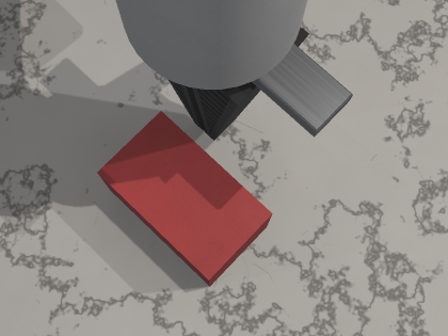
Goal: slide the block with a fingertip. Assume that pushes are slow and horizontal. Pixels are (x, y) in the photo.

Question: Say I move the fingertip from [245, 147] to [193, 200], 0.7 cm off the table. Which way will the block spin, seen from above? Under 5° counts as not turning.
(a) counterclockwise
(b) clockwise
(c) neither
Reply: c
